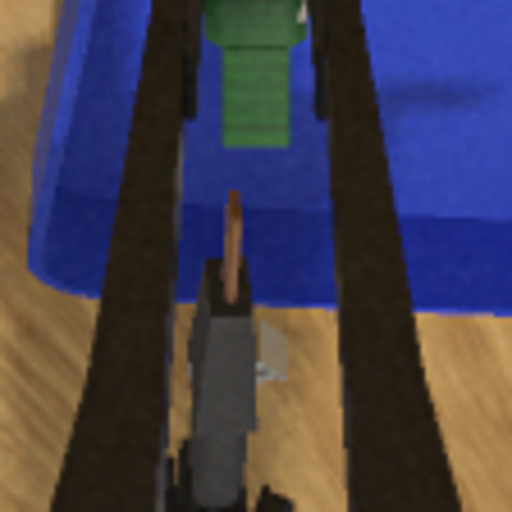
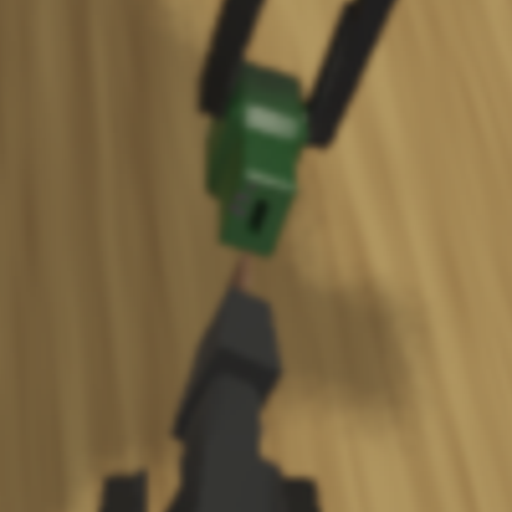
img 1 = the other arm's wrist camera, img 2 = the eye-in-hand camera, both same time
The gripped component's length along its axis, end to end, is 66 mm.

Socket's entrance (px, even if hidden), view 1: (255, 113)
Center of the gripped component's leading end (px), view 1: (235, 204)
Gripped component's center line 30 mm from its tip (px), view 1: (217, 437)
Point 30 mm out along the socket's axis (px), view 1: (255, 359)
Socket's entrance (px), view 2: (257, 217)
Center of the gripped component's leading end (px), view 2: (240, 268)
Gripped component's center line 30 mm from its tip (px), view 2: (220, 452)
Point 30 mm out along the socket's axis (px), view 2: (263, 387)
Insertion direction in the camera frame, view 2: [0.01, -0.32, 0.95]
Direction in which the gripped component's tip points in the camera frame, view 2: [0.07, -0.30, 0.95]
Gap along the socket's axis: 11 mm
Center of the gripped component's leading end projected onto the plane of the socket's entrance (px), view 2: (239, 213)
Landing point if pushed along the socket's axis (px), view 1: (234, 112)
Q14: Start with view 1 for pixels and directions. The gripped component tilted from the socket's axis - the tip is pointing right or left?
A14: Right
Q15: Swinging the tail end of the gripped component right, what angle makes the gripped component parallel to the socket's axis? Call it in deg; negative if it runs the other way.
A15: 3.6
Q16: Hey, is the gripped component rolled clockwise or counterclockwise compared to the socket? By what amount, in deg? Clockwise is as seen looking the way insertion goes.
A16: Can't tell exactly from this view: probably between 24.0° clockwise and 10.0° counterclockwise. A closer look or another angle would help.
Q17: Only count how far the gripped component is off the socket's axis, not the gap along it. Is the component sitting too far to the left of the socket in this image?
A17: Yes
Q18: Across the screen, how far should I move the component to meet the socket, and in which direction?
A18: 2 mm to the right
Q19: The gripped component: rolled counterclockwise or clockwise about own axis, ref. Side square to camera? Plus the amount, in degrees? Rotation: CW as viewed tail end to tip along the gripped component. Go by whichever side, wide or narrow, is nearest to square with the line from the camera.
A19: Can't tell exactly from this view: somewhere between 24.0° clockwise and 10.0° counterclockwise. A closer look or another angle would help.
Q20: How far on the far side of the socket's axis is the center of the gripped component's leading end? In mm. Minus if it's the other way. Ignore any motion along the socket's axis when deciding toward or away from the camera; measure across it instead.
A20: 0
